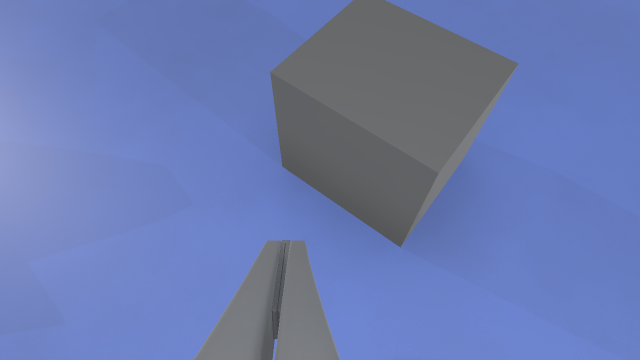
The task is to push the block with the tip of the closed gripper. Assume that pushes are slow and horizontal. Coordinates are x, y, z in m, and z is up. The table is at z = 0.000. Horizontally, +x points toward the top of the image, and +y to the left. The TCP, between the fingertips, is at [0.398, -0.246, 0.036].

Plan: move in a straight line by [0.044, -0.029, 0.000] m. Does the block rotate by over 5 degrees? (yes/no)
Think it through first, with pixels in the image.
The push goes from [286, 252] to [362, 148].
In the image, it goes mostly up.
The center of mass is at [383, 122]. Projected to the push's height, it's at [384, 117].
The push's line passes through the center of mass.
Pushing up, through the center of mass, slides it with almost no turn.
Answer: no

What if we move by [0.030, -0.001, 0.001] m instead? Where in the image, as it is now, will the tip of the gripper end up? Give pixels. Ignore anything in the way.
[292, 177]

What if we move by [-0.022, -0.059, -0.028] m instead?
[442, 334]

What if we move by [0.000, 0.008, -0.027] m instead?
[270, 275]

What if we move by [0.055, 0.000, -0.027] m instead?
[294, 162]
